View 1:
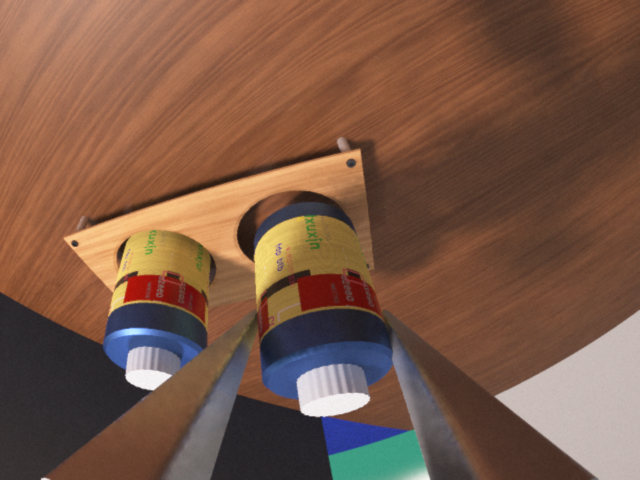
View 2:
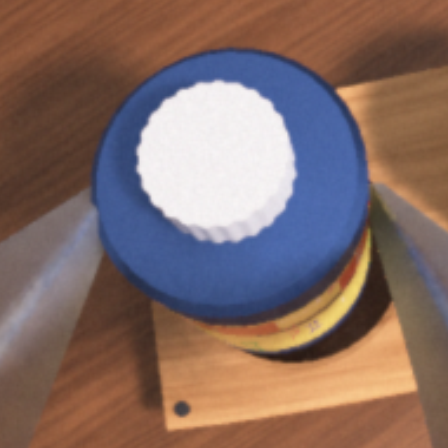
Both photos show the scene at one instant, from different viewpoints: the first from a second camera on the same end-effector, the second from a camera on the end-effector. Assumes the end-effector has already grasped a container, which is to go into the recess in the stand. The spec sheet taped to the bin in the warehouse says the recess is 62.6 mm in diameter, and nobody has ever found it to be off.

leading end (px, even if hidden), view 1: (304, 239)
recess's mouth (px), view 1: (293, 236)
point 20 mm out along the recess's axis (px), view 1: (297, 263)
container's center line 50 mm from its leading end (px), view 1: (319, 317)
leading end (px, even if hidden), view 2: (271, 257)
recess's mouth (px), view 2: (294, 254)
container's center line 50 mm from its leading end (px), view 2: (246, 212)
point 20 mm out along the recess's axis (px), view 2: (286, 237)
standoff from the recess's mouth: 5.4 mm
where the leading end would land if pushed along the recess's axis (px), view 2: (274, 261)
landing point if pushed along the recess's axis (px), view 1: (303, 232)

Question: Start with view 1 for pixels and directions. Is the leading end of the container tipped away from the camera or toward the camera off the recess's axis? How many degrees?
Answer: away, 0.9°

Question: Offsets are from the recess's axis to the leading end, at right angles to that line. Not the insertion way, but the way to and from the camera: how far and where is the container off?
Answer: 1.7 mm too close to the camera

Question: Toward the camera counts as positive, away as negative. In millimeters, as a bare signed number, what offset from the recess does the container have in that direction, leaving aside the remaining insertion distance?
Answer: 1.7

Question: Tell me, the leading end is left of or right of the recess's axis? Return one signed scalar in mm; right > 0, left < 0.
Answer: 5.8

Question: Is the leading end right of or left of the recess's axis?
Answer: right

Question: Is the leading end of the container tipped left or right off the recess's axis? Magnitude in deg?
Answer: right, 0.4°
